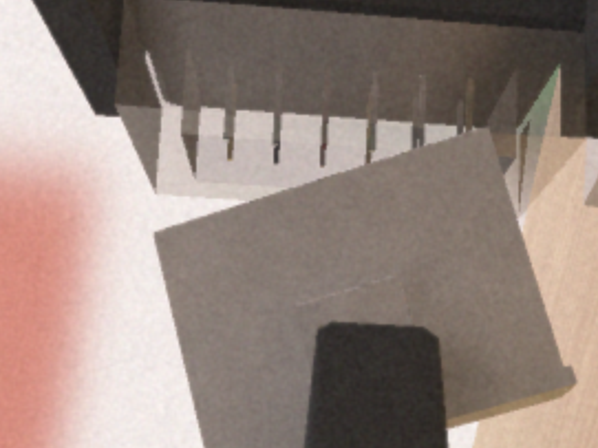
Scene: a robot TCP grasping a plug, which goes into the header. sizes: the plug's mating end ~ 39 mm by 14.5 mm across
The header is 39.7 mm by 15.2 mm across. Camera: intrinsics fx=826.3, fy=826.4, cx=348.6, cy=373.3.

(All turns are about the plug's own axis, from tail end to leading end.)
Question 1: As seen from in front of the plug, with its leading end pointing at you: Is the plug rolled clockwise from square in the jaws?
yes

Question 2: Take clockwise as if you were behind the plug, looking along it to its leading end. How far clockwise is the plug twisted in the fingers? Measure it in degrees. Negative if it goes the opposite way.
-12

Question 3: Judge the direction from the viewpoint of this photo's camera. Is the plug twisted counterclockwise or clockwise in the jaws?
counterclockwise

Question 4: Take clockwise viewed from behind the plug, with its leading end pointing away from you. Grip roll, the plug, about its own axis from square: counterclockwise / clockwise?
counterclockwise
